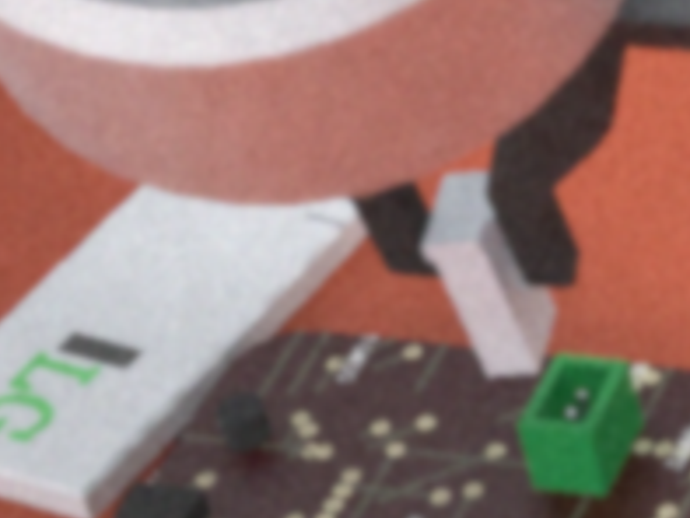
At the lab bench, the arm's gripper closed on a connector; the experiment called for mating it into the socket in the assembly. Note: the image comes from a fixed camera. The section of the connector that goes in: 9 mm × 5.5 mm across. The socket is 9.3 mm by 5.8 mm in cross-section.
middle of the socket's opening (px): (573, 392)
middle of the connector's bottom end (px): (523, 344)
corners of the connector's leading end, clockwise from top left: (507, 316), (557, 312), (539, 373), (489, 377)
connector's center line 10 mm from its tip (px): (492, 276)
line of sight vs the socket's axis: 51 deg
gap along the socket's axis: 8.1 mm
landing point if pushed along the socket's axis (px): (538, 404)

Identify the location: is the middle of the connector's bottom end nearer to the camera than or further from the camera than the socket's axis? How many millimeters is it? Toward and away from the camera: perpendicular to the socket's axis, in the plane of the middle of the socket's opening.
0.5 mm nearer

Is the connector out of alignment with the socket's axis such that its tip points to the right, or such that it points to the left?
right

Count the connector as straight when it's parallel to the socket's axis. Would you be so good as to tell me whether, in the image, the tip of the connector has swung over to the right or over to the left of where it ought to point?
It has swung 8° over to the right.

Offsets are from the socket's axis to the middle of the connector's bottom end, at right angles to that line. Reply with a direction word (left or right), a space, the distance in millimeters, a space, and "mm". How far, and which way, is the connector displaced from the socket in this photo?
left 3.9 mm

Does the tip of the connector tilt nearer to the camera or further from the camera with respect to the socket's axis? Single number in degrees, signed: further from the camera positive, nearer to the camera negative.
2

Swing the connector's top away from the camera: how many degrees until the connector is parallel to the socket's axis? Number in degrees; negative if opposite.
2
